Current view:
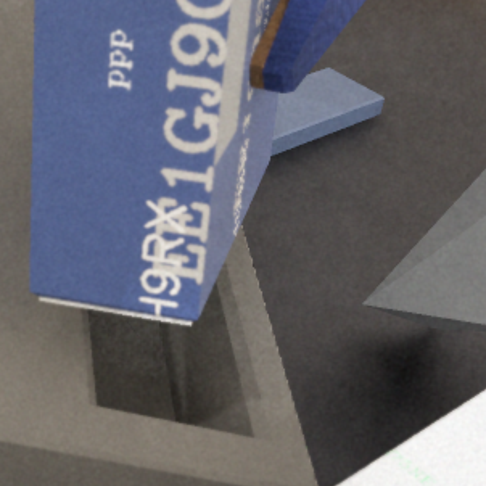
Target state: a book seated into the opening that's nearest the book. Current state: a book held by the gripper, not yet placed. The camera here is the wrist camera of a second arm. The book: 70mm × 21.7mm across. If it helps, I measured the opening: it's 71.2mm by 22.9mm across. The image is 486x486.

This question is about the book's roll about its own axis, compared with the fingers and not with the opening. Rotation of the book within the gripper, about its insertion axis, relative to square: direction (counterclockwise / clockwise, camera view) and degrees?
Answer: counterclockwise, 12°

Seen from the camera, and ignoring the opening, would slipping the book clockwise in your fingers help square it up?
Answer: Yes

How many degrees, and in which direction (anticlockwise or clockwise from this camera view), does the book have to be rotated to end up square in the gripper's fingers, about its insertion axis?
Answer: 12°, clockwise

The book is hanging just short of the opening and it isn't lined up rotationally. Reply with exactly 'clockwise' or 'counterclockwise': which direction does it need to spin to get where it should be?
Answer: counterclockwise

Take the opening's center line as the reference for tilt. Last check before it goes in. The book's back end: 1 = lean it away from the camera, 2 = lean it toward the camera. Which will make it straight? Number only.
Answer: 2

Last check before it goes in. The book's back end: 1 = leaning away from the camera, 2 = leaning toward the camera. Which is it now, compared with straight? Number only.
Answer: 1

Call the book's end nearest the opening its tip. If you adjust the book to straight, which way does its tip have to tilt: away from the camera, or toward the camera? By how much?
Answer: Away from the camera, 7 degrees

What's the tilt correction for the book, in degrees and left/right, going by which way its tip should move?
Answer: 18° left

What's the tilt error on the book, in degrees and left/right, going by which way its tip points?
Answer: 18° right

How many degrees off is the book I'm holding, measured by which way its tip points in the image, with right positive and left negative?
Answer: 18°
